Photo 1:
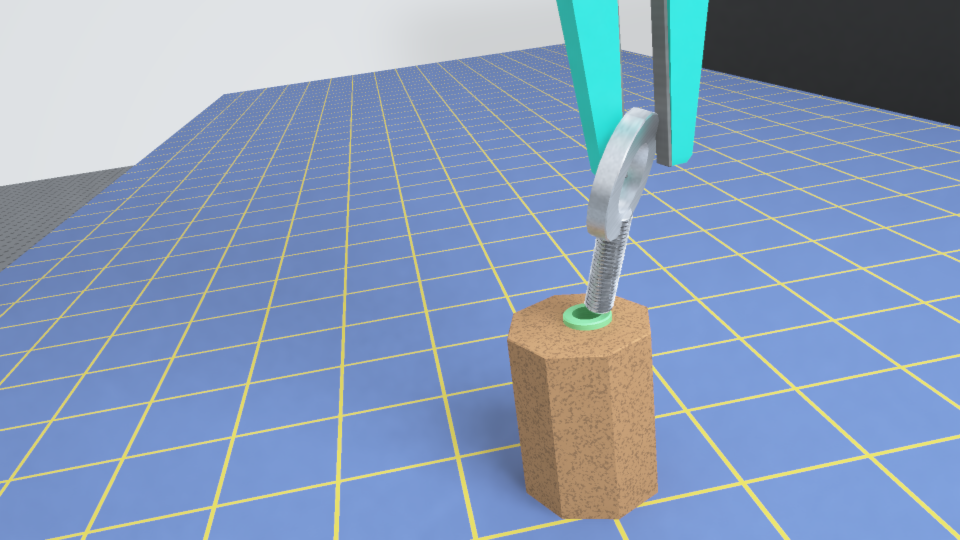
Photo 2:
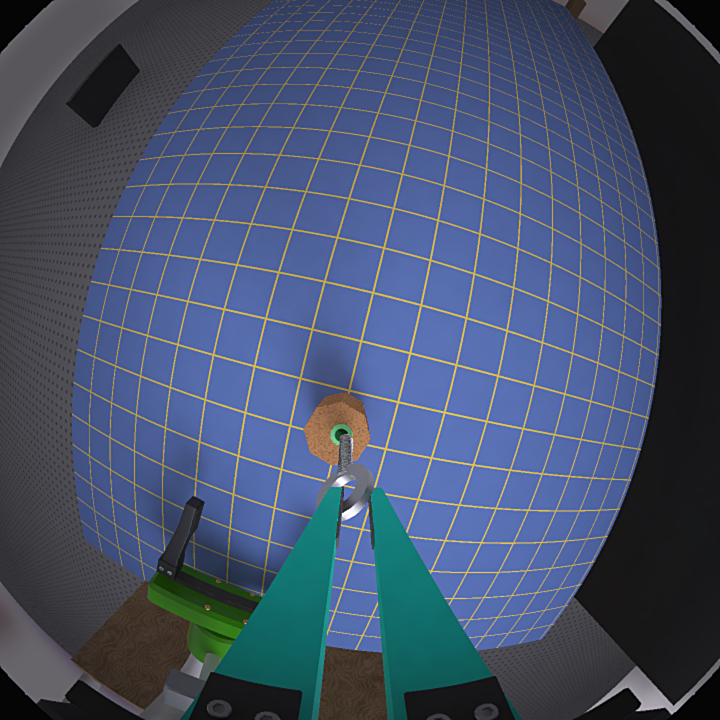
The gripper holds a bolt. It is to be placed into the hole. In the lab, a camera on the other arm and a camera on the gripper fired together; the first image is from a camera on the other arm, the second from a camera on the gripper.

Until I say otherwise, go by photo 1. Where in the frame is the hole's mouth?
(587, 312)
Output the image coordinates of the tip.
(598, 304)
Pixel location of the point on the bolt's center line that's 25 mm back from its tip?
(612, 234)
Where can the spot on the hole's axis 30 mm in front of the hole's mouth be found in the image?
(578, 210)
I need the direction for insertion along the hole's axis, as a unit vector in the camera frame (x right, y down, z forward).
[0.13, 0.92, 0.37]
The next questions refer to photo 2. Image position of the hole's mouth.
(341, 435)
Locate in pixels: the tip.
(346, 438)
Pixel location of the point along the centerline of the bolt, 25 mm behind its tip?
(345, 467)
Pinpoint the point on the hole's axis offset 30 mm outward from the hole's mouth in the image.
(338, 450)
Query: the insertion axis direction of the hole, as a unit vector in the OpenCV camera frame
[-0.01, 0.00, 1.00]
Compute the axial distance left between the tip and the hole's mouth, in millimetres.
2.3
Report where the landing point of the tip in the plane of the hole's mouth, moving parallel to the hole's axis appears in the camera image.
(346, 437)
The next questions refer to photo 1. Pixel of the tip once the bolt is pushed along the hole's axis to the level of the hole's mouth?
(599, 312)
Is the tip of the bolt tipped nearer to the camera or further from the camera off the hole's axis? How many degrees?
18.9° further
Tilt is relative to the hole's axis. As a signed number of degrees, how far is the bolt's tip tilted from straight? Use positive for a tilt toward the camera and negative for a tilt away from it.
-18.9°
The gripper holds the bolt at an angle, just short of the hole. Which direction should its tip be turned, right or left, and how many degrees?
Right, 10.8 degrees
